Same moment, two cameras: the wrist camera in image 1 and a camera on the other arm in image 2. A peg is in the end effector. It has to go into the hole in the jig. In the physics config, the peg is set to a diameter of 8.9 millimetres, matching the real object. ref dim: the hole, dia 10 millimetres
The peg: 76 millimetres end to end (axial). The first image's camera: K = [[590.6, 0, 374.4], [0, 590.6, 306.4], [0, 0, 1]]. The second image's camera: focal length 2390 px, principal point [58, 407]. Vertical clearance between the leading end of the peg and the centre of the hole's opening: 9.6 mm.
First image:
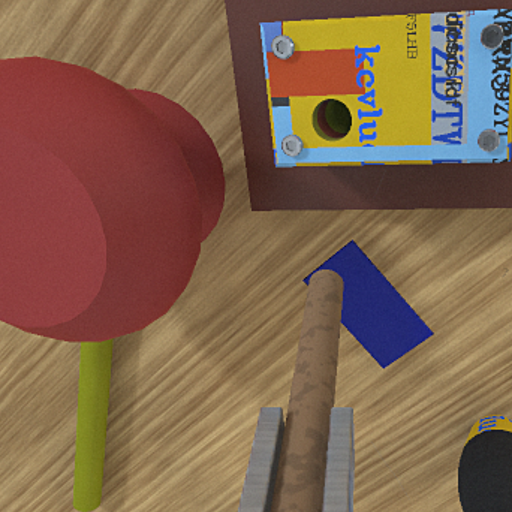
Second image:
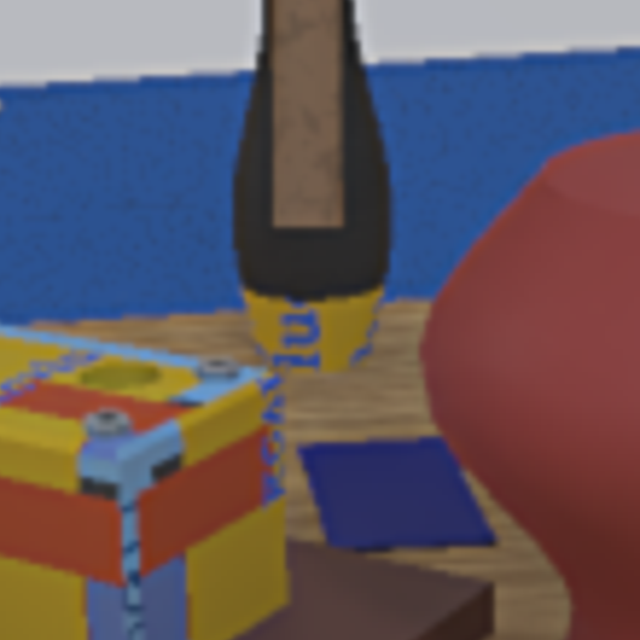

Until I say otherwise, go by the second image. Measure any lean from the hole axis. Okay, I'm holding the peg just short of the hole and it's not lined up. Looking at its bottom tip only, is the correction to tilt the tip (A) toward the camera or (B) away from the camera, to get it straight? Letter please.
B
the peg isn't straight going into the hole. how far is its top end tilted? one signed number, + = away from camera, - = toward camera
+14°
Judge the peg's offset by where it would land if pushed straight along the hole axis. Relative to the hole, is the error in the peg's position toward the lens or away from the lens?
Away from the lens
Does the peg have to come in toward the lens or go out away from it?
in
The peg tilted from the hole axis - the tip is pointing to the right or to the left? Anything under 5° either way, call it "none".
none
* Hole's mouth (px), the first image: [331, 120]
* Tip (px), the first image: [326, 284]
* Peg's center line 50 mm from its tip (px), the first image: [308, 428]
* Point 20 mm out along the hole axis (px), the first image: [313, 130]
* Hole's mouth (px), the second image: [120, 375]
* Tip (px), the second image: [308, 226]
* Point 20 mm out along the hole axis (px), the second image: [113, 215]
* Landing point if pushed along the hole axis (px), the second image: [309, 296]
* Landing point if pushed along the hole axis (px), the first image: [333, 271]
